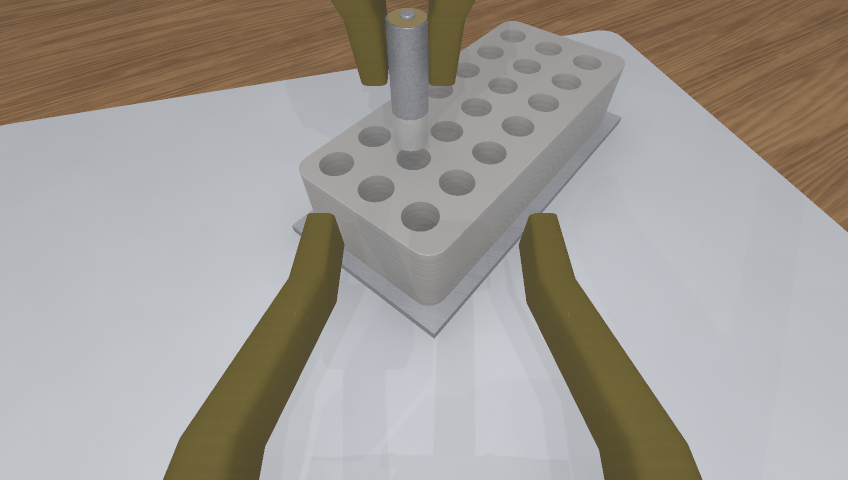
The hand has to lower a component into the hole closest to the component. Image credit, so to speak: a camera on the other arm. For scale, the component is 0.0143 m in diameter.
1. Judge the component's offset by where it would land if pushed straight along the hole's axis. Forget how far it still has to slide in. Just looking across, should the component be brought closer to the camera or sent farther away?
closer
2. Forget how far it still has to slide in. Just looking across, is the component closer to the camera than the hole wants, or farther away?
farther away
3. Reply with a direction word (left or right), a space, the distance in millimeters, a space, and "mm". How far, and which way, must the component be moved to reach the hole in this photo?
right 1 mm
